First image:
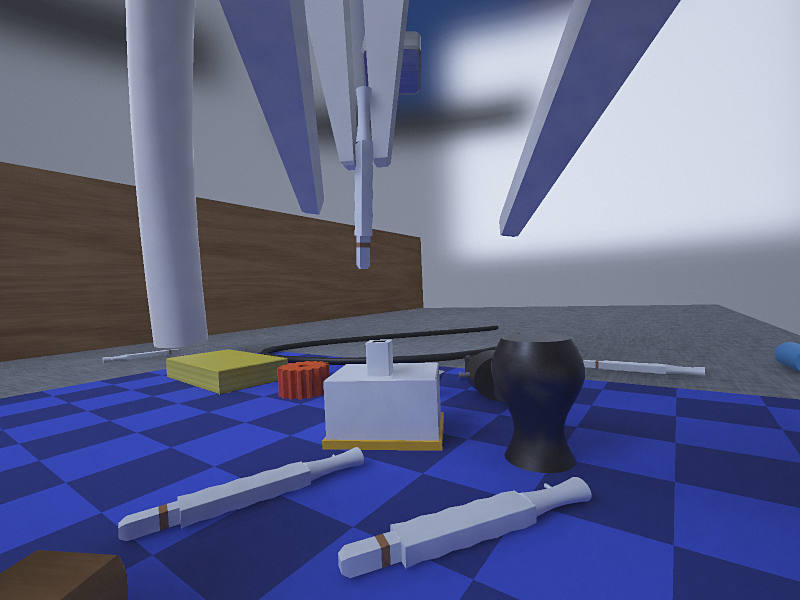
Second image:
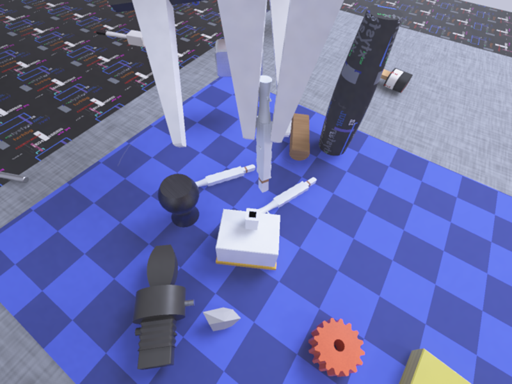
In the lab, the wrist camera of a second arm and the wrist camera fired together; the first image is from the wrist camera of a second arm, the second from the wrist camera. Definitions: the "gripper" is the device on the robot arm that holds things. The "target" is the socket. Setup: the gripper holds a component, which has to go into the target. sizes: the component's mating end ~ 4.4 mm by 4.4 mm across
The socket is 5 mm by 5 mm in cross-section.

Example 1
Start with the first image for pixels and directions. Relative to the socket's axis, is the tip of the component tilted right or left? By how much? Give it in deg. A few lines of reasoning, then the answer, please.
Tip at (363, 268)
50 mm back along its center line: (363, 140)
If it were straight, that would be at (357, 146)
The difference has a component of 6.7 px right
At about 2.52 px/mm, that's 6.7 / 2.52 = 2.7 mm
Its tail end leans asin(2.7 / 50) = 3° that way, so its tip points left
So: left, 3°
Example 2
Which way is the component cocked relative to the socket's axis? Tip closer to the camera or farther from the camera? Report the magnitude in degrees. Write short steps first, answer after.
Tip at (363, 268)
50 mm back along its center line: (363, 140)
If it were straight, that would be at (357, 146)
The difference has a component of 6.4 px closer to the camera
At about 0.95 px/mm, that's 6.4 / 0.95 = 6.7 mm
Its tail end leans asin(6.7 / 50) = 8° that way, so its tip points farther from the camera
So: farther, 8°
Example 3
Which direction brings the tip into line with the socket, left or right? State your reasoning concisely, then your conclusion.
Tip at (363, 268), socket at (379, 341)
Gap along the axis ≈ 30.0 mm
Pushed straight in, it lands at (366, 341)
Its miss has a component of 12.7 px left
Scale that way ≈ 2.43 px/mm
Offset = 12.7 / 2.43 = 5.2 mm
So: right
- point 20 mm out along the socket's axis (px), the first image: (376, 292)
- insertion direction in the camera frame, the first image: [0.04, 1.00, 0.03]
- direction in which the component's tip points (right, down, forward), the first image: [-0.02, 0.99, 0.16]
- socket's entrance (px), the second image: (252, 214)
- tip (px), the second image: (263, 190)
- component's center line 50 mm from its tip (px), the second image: (264, 117)
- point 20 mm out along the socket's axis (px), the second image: (254, 198)
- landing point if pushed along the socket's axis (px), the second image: (260, 215)
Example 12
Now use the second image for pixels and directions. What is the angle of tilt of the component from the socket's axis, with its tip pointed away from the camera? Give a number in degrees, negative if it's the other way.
-7
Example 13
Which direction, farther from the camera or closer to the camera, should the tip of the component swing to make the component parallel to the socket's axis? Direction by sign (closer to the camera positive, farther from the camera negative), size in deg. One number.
-7
